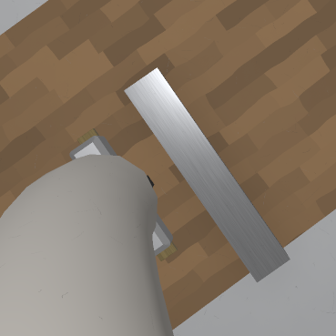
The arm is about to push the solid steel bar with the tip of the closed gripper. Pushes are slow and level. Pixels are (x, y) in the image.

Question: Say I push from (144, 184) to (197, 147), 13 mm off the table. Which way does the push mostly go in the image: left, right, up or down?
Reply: right

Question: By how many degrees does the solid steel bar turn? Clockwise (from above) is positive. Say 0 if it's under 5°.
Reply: 17
